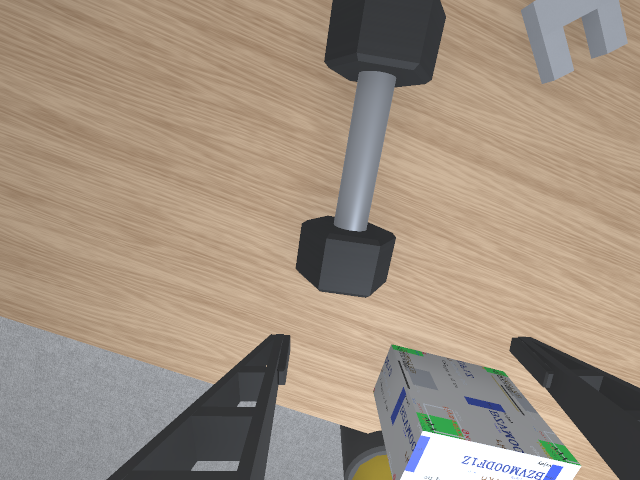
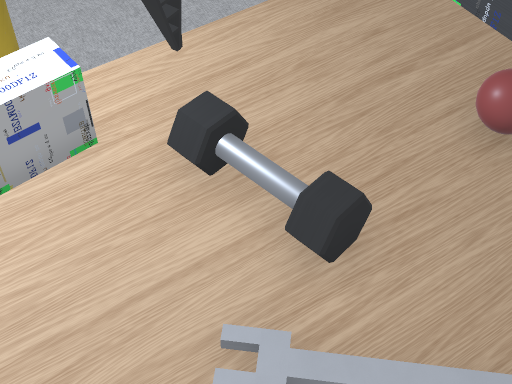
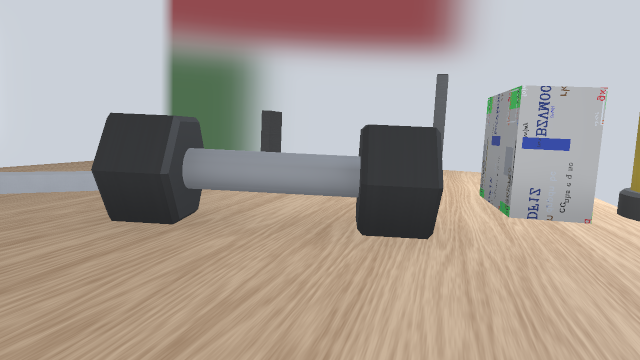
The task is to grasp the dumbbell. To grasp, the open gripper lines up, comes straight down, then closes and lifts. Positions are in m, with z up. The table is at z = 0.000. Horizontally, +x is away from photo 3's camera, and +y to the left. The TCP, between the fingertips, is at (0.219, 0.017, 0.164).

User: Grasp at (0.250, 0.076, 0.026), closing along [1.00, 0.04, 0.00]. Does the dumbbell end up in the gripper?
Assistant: No
